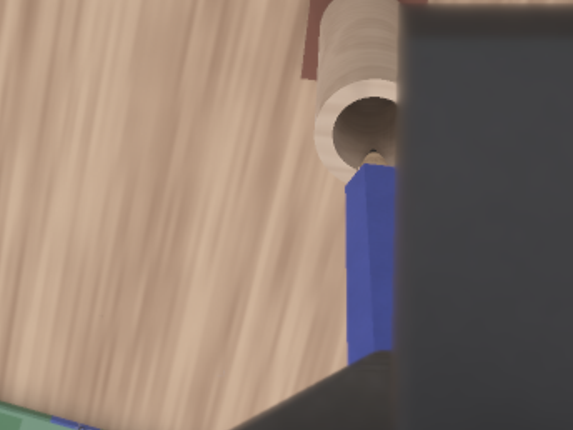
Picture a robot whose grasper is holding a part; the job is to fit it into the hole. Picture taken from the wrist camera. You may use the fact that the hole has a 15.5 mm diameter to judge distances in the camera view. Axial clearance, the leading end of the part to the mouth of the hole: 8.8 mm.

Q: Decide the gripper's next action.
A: It's lined up and straight, so slide it straight in.

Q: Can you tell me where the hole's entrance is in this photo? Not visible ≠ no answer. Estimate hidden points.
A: [373, 135]

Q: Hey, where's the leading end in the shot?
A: [373, 151]

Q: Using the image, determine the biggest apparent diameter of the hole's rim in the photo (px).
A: 83 px

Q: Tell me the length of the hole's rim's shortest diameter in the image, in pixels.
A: 75 px

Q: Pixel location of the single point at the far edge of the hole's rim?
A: [376, 172]

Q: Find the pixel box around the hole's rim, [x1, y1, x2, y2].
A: [332, 96, 415, 172]

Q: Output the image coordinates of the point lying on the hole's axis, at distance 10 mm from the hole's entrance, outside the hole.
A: [375, 157]

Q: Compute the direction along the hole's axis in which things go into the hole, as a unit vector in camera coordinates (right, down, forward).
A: [0.00, -0.35, 0.94]

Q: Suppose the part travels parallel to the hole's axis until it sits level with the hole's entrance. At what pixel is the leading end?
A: [371, 132]

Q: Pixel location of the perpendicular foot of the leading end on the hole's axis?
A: [375, 154]
